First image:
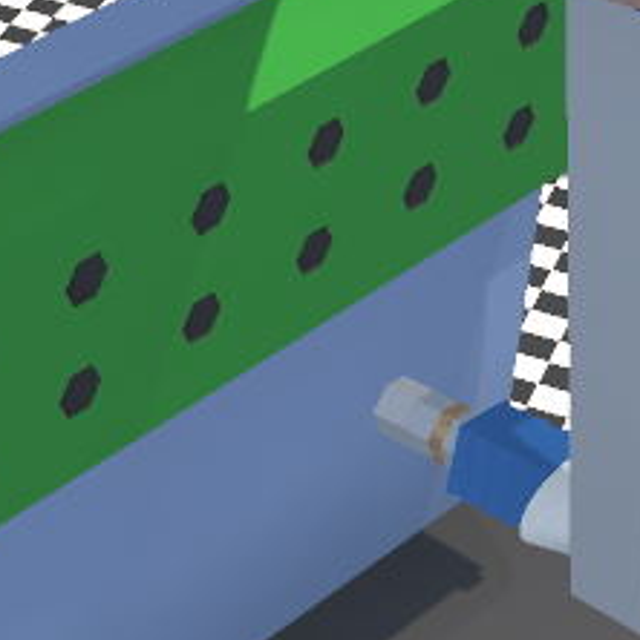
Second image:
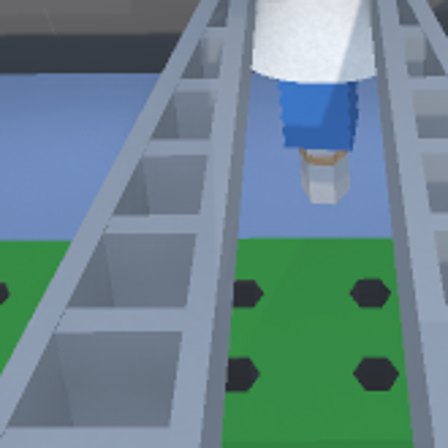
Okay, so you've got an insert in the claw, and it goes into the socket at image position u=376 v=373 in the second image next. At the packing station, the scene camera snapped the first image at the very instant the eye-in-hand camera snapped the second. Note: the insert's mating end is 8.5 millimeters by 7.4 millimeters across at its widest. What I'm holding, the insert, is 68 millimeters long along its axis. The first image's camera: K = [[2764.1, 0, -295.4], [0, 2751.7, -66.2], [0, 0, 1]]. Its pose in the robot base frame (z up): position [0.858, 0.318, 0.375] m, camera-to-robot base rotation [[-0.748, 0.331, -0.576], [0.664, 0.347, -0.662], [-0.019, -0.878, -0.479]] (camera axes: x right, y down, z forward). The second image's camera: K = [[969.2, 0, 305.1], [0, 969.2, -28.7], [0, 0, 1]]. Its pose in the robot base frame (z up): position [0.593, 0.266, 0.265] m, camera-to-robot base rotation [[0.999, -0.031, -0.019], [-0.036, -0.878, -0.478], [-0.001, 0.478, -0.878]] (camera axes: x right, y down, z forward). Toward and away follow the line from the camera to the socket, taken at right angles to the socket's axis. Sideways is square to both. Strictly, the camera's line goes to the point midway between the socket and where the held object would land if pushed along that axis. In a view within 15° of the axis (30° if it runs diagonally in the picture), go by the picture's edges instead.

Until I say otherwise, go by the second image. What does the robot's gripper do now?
Swing the insert's tail end 3 degrees right, pivoting on its tip. Twist it 9 degrees counterclockwise, as seen from its tail end. Shift the insert 9.8 mm right. Then slide it straight in.
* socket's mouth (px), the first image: [86, 279]
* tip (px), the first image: [390, 403]
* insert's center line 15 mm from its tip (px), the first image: [485, 451]
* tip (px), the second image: [326, 189]
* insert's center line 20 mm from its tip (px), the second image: [319, 97]
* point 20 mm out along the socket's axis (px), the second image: [378, 300]
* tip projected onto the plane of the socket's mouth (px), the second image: [326, 373]
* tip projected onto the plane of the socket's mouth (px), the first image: [131, 254]

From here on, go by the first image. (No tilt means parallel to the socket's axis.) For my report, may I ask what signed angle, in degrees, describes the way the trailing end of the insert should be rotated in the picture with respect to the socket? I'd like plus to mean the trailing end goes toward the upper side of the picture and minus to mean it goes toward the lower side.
-3°

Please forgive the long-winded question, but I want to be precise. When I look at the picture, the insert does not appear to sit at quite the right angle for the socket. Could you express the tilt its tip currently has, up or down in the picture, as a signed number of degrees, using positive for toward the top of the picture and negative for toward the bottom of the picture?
-3°
